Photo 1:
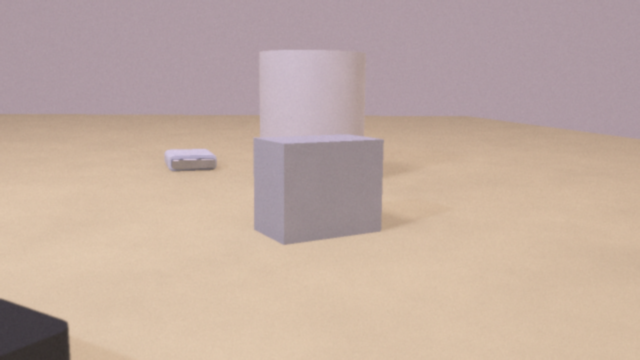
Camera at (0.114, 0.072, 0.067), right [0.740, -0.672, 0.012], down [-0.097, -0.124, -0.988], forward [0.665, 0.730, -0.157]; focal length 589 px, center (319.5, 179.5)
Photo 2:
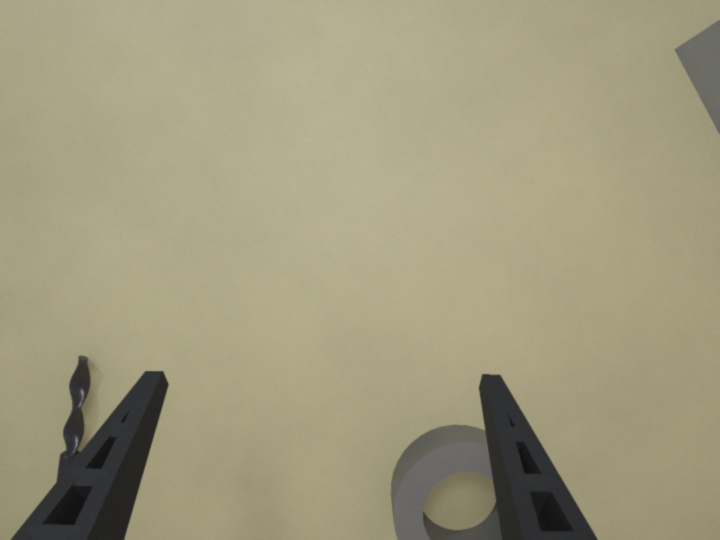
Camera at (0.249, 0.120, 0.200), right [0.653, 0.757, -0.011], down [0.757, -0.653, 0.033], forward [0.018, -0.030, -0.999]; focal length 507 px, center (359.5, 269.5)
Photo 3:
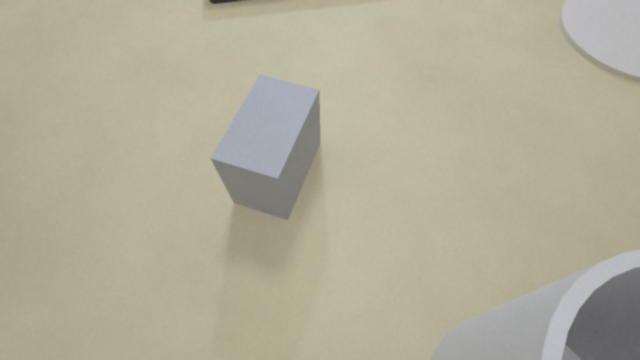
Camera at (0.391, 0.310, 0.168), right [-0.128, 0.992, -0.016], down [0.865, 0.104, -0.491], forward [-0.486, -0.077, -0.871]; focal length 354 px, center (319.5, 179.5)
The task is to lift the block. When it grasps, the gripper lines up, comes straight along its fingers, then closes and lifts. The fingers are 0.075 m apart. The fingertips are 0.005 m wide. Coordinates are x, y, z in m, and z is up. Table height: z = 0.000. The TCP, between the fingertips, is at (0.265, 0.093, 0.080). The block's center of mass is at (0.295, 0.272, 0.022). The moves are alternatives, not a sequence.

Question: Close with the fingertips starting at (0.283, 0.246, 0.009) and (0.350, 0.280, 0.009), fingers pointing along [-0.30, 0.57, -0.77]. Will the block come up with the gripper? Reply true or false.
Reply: false

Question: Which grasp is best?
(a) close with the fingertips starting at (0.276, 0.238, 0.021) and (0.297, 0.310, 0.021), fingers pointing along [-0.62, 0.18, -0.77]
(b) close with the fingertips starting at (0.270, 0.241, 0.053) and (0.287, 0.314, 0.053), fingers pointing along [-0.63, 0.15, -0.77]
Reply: (a)

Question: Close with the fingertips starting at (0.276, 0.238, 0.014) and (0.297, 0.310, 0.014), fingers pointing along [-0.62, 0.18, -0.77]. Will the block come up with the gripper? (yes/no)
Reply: yes

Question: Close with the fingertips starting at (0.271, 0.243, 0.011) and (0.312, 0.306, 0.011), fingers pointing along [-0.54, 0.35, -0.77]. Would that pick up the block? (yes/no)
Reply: yes

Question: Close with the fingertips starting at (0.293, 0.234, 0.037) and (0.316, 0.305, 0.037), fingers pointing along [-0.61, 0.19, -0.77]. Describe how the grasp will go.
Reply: It's held firmly, and lifts cleanly.

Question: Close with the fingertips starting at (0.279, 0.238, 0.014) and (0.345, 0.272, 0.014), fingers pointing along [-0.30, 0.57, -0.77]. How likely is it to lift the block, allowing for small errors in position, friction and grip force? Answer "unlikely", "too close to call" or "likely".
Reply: unlikely

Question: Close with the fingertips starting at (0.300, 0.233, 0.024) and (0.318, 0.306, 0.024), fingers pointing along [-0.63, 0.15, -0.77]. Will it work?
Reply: Yes

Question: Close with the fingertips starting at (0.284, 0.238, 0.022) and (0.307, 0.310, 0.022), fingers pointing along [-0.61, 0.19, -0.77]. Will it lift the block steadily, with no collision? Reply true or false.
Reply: true
